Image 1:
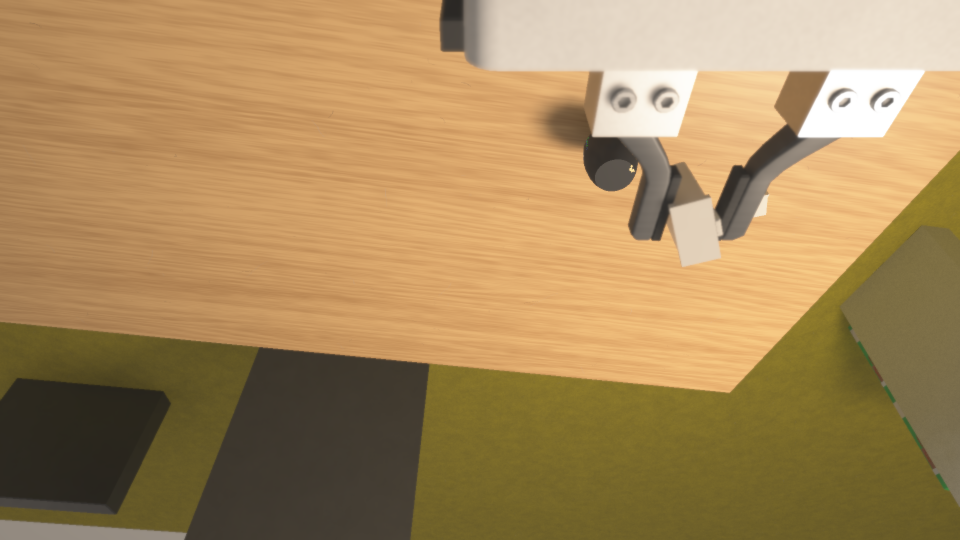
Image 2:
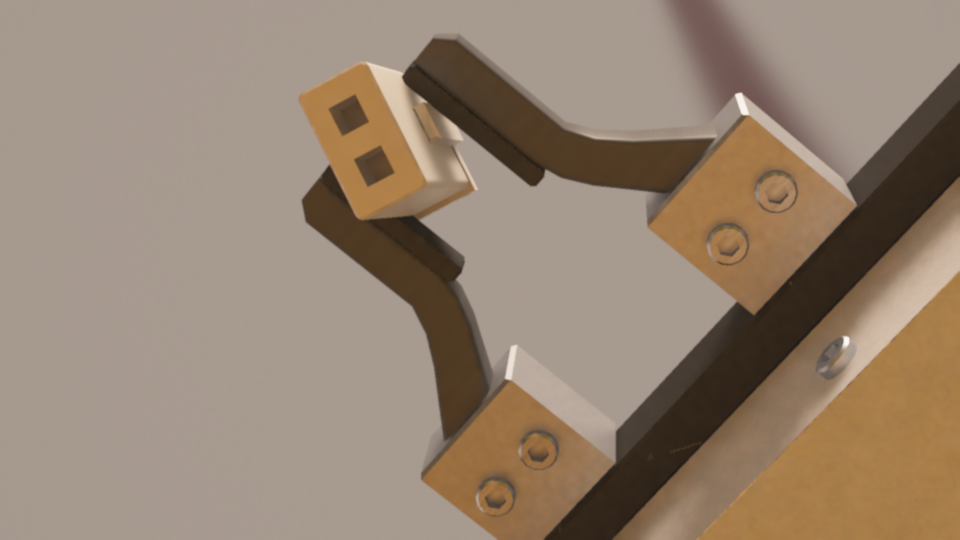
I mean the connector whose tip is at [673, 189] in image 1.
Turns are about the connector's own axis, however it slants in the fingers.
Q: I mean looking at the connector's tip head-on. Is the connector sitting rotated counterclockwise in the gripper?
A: No

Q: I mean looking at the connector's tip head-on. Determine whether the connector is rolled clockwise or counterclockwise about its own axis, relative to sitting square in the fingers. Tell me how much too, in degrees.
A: Clockwise, 21 degrees

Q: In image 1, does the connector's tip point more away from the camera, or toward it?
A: Away

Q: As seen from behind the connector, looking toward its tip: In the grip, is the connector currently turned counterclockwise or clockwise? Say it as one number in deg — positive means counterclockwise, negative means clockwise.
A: 21

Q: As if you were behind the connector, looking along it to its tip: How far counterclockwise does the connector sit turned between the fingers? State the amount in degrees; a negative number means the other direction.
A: 21
